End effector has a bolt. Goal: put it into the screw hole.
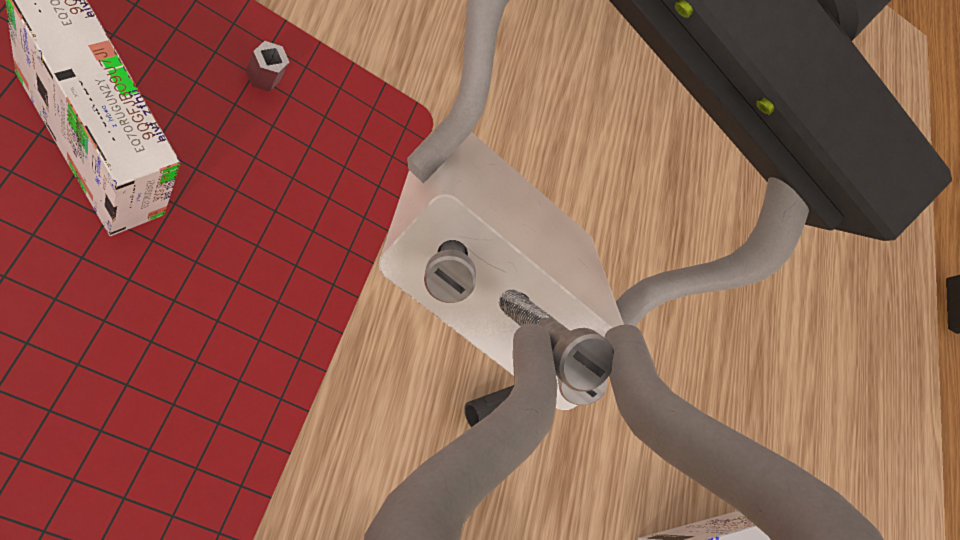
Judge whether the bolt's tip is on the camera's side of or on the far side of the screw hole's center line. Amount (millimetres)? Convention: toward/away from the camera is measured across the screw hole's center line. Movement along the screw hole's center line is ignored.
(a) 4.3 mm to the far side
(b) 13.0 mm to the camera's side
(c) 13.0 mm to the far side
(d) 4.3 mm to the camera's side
d
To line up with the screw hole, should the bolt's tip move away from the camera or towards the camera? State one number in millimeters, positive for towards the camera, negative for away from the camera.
-4.3
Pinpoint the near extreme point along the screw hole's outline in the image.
(515, 291)
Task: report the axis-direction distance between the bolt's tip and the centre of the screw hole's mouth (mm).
5.9 mm
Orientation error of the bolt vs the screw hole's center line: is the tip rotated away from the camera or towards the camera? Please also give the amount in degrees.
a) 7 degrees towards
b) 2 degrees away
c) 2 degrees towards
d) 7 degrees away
d
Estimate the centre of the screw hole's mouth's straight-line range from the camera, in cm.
17.8 cm
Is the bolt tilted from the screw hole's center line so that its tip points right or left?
left
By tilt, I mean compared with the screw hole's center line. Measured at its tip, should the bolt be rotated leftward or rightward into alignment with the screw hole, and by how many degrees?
Rightward, 20°
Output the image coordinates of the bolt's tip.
(509, 300)
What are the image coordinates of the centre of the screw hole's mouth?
(516, 305)
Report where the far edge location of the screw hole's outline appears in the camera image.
(517, 318)
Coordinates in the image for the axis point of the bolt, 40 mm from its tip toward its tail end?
(588, 363)
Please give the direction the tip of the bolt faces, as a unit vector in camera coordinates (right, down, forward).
[-0.33, -0.25, 0.91]
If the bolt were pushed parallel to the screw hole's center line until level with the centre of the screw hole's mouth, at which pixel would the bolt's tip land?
(509, 290)
